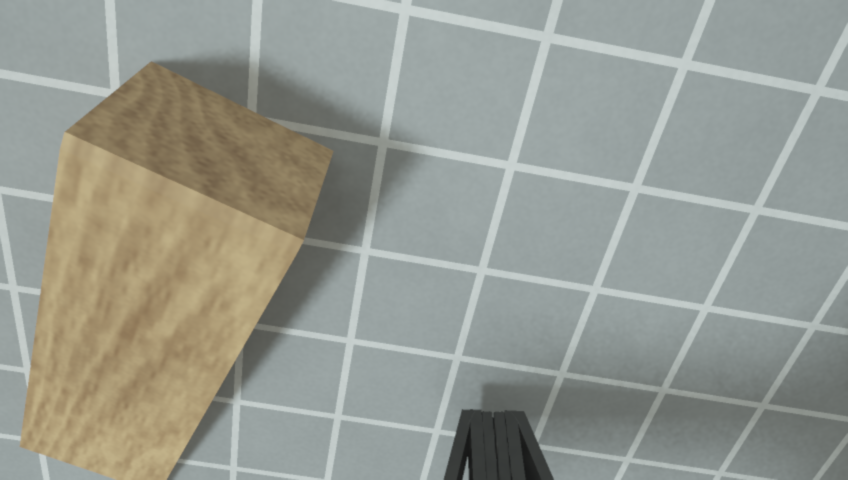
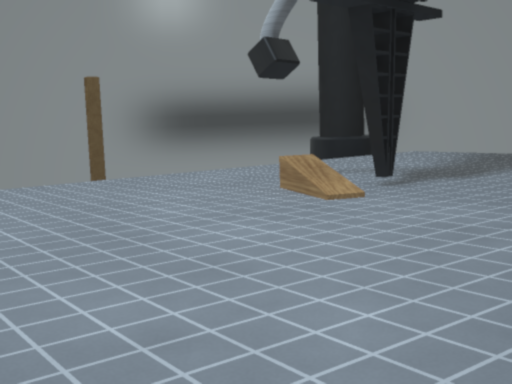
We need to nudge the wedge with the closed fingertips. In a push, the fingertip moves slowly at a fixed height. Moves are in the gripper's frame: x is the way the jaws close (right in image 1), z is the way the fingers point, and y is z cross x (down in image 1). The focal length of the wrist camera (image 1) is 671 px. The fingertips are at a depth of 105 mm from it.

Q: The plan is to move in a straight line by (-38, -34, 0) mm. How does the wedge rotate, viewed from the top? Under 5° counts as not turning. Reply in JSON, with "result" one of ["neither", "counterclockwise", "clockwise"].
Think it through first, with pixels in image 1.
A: The push goes from (491, 427) to (219, 234).
In image 1, it goes mostly left.
The center of mass is at (159, 299). Projected to the push's height, it's at (163, 291).
The push's line passes above the center of mass.
Pushing left, above the center of mass, turns it counterclockwise.
Answer: {"result": "counterclockwise"}

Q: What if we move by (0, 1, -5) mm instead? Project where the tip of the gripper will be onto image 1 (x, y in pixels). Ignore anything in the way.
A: (489, 459)
